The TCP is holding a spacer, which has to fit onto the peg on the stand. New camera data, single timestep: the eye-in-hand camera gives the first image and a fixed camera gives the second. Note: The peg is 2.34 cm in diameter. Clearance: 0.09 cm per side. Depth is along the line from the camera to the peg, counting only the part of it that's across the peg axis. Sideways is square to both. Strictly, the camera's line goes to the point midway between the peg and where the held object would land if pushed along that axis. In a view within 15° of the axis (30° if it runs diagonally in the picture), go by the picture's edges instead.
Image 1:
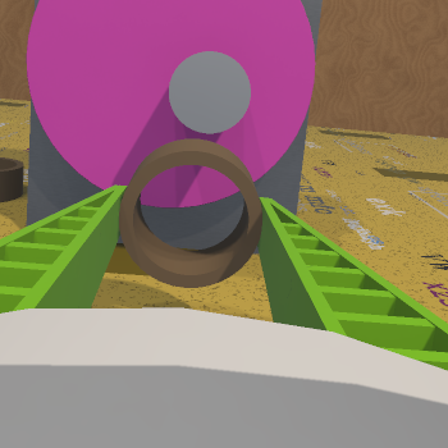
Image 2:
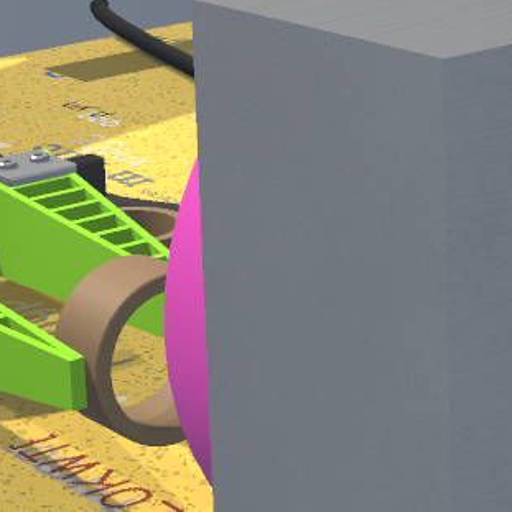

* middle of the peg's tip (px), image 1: (209, 92)
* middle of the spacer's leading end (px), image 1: (192, 201)
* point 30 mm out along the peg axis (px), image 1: (210, 102)
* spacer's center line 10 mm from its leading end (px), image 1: (191, 214)
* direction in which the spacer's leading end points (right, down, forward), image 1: [-0.03, -0.19, 0.98]
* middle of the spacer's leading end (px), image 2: (172, 359)
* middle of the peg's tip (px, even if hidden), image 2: (247, 264)
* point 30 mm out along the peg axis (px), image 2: (143, 222)
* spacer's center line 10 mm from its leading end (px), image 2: (139, 345)
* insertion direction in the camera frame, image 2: [0.50, 0.16, -0.85]
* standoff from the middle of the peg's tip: 26 mm
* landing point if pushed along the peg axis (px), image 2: (263, 405)
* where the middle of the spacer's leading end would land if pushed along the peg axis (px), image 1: (194, 176)

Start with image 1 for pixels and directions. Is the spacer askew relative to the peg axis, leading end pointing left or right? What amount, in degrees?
left, 0.4 deg

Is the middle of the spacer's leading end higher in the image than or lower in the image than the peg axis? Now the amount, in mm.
lower, 24 mm

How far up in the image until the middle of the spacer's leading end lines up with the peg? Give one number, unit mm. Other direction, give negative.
24

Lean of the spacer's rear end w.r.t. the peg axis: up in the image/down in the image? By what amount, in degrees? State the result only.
down, 1.4 deg
